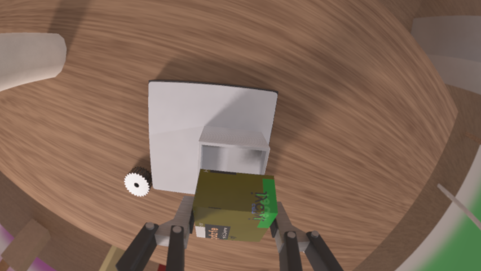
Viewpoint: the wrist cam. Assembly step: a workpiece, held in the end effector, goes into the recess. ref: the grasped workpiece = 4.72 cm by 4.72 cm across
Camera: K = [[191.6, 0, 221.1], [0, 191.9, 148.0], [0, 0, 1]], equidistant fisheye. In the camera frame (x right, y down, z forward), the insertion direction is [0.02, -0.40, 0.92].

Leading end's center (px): (233, 193)
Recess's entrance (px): (230, 176)
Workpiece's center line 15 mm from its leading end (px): (232, 211)
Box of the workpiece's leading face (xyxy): [200, 168, 273, 211]
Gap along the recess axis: 21.2 mm
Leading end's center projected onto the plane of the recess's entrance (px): (232, 177)
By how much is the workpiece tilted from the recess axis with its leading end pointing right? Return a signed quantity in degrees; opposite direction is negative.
5
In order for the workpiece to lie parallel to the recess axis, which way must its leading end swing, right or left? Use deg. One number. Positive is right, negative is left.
-5
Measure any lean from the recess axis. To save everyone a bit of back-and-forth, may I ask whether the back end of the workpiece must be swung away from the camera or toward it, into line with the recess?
Toward
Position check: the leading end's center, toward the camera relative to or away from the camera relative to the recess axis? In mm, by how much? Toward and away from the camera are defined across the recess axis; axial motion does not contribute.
Away, 1.7 mm
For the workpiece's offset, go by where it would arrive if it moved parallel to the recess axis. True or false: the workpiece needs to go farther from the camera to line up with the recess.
False
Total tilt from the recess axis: 20 deg
